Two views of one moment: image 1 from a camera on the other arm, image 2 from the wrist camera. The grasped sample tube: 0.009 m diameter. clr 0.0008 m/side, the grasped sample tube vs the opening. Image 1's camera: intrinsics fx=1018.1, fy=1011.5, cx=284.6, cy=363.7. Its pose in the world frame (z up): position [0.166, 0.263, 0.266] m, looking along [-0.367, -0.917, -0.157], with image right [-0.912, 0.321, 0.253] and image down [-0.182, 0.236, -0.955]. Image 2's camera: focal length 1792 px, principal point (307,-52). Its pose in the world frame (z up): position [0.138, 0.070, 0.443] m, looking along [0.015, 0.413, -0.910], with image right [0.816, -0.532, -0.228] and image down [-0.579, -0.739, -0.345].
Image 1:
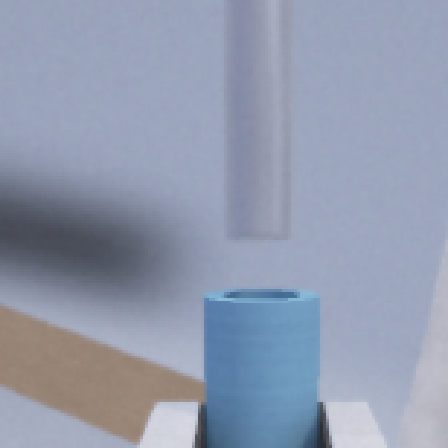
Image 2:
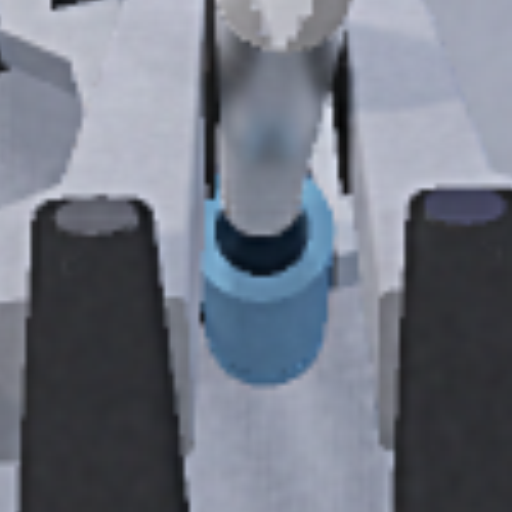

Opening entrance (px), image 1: (261,294)
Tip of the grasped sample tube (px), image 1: (258,241)
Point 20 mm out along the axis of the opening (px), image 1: (261,146)
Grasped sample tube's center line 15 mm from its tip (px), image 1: (258,129)
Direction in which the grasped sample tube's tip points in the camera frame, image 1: [0.00, 1.00, 0.05]
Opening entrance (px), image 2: (262,229)
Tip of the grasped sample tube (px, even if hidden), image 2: (261,195)
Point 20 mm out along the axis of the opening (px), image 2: (260,171)
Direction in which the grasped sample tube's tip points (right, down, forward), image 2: [-0.04, 0.30, 0.95]
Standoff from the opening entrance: 7.5 mm
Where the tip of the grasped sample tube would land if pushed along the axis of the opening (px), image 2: (262,216)
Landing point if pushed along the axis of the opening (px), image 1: (258,296)
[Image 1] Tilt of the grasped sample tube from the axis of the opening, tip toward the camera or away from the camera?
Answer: Toward
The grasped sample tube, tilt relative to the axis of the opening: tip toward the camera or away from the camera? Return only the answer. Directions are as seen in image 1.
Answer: Toward
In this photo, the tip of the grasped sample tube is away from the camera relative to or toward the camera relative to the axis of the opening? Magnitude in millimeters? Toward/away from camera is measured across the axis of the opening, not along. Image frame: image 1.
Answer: Toward, 1.5 mm
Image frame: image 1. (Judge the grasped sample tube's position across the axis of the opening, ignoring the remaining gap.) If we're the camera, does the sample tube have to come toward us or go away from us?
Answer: away from us
